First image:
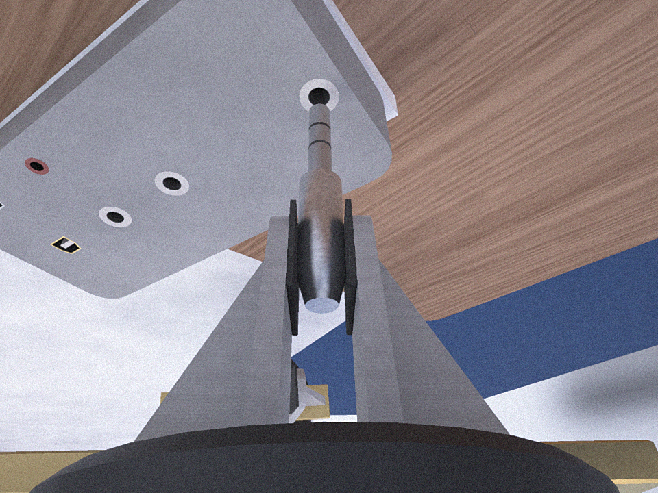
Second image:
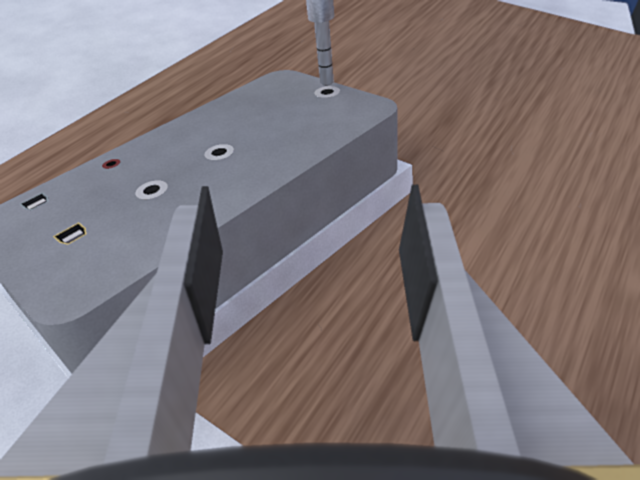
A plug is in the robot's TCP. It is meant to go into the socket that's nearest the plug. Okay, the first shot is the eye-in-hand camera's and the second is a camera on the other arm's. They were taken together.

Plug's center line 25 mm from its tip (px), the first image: (320, 170)
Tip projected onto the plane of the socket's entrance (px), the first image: (319, 101)
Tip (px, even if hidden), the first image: (319, 110)
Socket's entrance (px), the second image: (327, 91)
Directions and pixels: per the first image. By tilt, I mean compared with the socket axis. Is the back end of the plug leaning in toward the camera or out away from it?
away
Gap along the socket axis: 5 mm
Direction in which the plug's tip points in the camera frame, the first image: [-0.02, -0.82, 0.58]
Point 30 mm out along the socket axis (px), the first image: (319, 162)
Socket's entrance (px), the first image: (319, 97)
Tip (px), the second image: (327, 83)
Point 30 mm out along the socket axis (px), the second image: (320, 26)
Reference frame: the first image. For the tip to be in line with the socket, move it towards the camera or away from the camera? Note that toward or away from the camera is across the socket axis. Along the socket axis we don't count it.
Towards
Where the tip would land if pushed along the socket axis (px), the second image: (328, 93)
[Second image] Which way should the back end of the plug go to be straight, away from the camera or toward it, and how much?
Away from the camera, 3 degrees.
